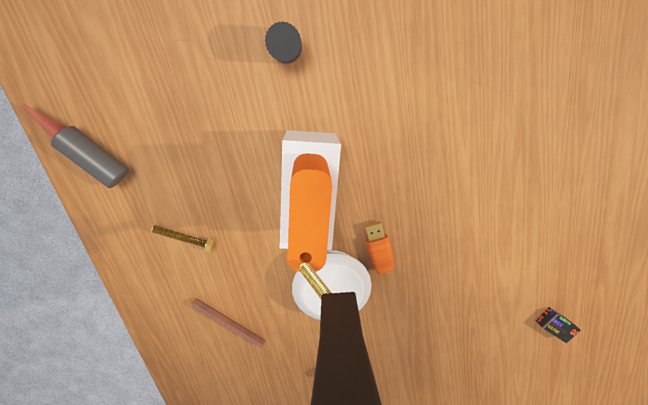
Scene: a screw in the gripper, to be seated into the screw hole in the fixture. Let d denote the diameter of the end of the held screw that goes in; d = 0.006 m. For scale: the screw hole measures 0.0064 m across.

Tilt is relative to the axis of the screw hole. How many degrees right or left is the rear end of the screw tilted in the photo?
25° right.

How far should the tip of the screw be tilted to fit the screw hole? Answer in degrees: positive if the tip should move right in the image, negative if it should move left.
+25°

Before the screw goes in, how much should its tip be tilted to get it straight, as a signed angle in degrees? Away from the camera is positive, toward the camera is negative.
+5°

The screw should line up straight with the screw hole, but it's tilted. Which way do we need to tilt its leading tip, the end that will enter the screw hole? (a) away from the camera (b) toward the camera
a

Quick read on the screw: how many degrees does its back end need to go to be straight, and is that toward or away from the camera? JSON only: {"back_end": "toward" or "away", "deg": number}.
{"back_end": "toward", "deg": 5}

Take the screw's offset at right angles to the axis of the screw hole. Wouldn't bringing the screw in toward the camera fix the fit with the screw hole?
Yes

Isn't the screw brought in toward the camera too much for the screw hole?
No

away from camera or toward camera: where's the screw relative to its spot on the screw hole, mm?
away from camera, 3.5 mm
